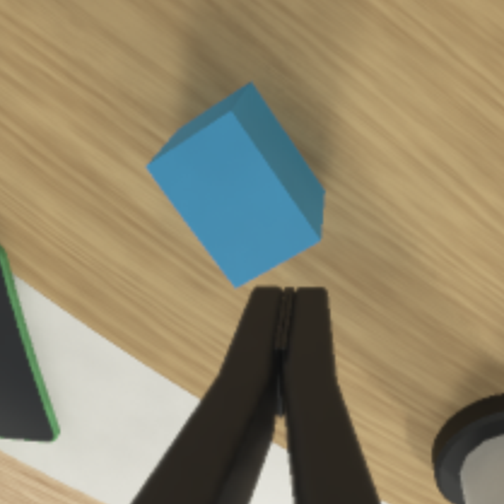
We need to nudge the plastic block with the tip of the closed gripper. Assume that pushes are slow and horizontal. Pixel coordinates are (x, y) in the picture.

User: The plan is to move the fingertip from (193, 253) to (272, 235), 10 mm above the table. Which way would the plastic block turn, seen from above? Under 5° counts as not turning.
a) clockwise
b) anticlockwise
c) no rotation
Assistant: b
